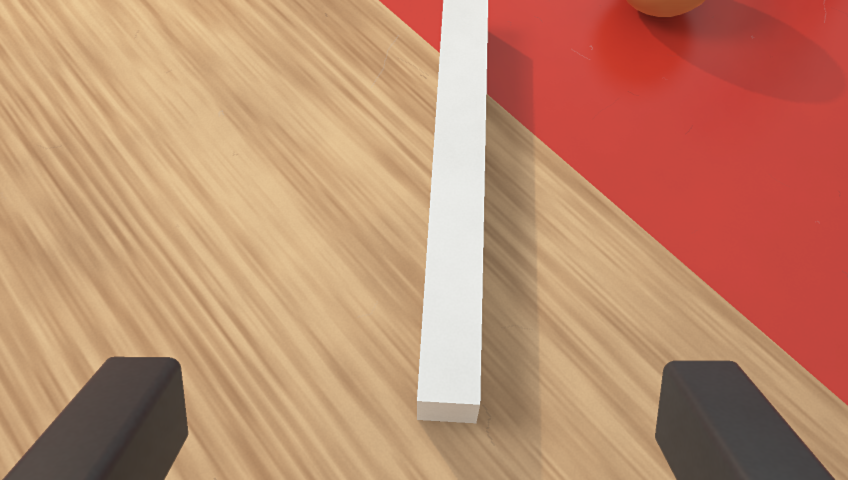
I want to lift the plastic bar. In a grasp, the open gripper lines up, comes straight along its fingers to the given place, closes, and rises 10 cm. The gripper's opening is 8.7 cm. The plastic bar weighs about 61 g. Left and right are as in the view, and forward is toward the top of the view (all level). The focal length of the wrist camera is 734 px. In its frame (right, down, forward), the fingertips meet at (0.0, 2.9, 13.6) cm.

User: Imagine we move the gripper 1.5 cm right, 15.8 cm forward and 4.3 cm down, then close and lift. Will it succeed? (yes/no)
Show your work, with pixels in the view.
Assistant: Open fingertips: (340, 0) and (590, 2)
Their height above the table: 6.4 cm
Way in: clear.
Between the pads: nothing. They close 5.0 cm to the side of it.
Answer: no

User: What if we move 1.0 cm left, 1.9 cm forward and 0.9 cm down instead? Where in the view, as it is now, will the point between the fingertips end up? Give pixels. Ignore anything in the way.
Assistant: (372, 325)

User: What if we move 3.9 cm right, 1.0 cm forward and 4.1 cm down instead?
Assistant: (584, 416)

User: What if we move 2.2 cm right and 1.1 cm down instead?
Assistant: (531, 416)
